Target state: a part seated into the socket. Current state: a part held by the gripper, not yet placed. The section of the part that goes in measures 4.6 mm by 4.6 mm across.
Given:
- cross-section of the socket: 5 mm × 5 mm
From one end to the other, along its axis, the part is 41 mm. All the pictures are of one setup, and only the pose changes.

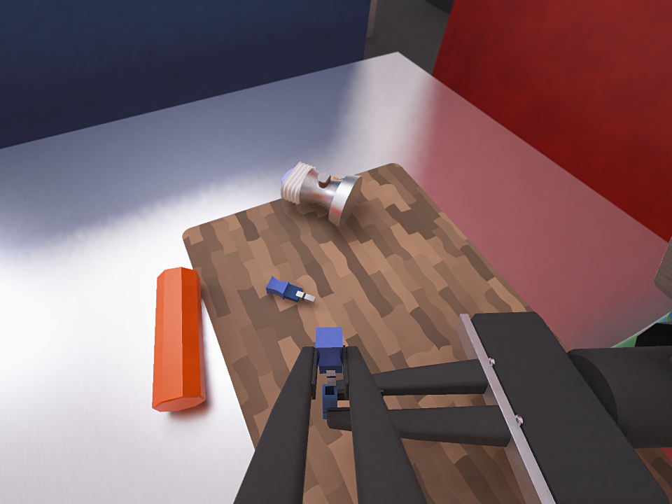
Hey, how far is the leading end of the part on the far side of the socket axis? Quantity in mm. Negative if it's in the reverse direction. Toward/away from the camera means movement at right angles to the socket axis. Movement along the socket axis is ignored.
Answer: 3.4
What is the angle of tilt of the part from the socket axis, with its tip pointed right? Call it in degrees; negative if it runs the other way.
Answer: 2
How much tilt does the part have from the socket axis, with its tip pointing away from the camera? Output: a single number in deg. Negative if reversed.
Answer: 4
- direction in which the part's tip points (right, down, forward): [0.02, 0.77, 0.64]
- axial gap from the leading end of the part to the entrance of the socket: 2.5 mm

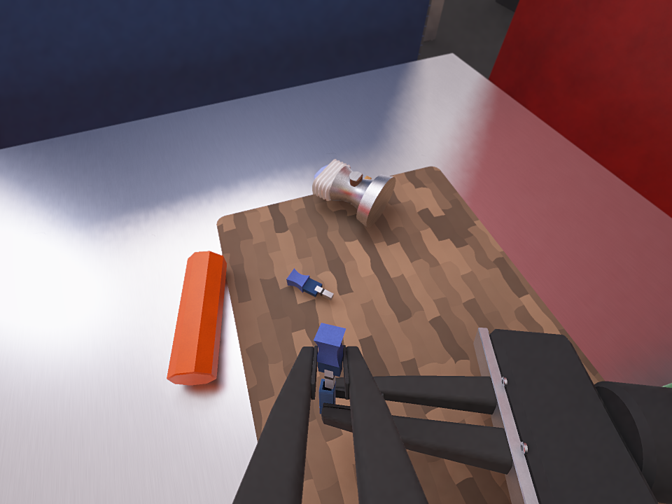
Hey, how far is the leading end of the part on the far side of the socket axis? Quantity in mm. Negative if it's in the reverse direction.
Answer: 0.6
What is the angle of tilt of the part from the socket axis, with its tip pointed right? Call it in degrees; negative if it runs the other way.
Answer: 0
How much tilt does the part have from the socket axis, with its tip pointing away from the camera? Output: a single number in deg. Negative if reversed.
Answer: 0
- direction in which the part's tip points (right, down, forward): [-0.01, 0.81, 0.58]
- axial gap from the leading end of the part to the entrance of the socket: 0.2 mm

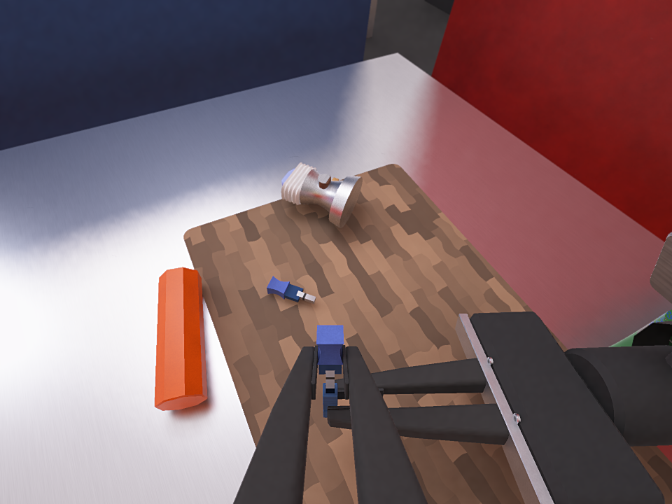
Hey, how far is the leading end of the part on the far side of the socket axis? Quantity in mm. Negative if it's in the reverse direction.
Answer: 0.0
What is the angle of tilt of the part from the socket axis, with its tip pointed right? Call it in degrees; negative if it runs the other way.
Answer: 0
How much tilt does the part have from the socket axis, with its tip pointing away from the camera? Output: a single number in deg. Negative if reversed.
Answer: 0
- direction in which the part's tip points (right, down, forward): [-0.01, 0.81, 0.58]
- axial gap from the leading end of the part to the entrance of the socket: 4.3 mm

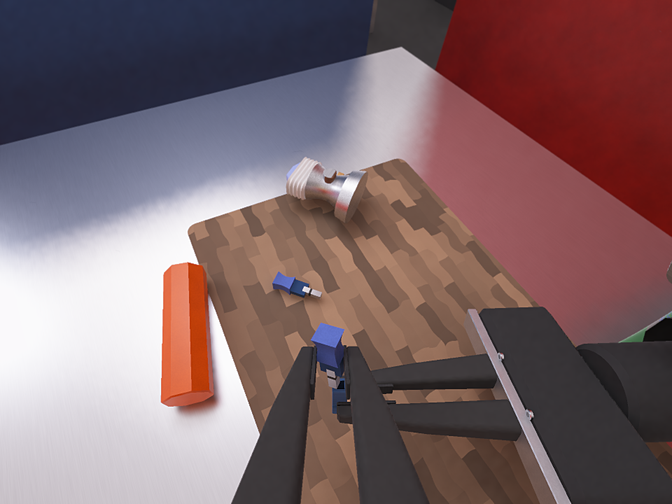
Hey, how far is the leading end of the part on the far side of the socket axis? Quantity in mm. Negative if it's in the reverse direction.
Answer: 0.0
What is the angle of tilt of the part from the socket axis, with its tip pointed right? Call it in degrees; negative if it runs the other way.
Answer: 5
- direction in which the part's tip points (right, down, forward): [0.07, 0.80, 0.59]
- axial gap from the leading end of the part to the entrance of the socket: 0.4 mm
